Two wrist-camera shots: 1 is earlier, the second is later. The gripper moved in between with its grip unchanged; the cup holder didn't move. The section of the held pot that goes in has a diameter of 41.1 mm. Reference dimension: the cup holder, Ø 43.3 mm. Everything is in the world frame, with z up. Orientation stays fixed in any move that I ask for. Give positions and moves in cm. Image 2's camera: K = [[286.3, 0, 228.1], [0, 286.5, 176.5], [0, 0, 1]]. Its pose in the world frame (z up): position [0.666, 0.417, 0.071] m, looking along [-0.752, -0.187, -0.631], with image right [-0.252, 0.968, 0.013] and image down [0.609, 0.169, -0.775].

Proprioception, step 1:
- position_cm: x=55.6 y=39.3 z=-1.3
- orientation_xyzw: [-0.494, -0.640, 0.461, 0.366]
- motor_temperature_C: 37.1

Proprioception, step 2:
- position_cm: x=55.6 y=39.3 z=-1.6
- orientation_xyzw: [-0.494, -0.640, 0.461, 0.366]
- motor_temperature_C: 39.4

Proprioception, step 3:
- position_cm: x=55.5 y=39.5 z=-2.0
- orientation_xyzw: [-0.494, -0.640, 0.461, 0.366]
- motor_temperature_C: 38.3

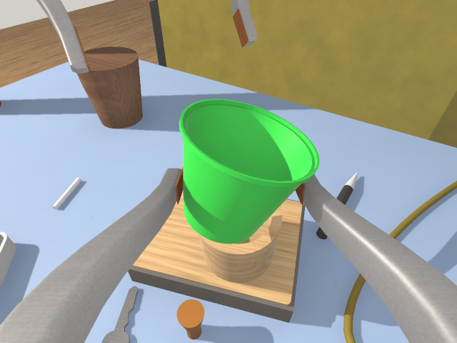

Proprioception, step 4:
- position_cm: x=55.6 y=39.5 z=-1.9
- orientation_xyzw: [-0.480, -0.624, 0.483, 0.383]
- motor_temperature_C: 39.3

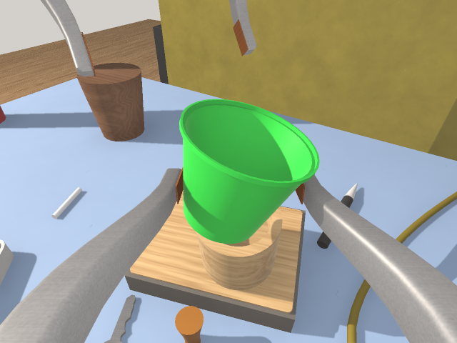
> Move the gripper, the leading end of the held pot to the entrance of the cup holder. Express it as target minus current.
x=-2.2 y=0.5 z=-2.4
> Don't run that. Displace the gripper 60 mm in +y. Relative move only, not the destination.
x=0.0 y=6.0 z=0.0
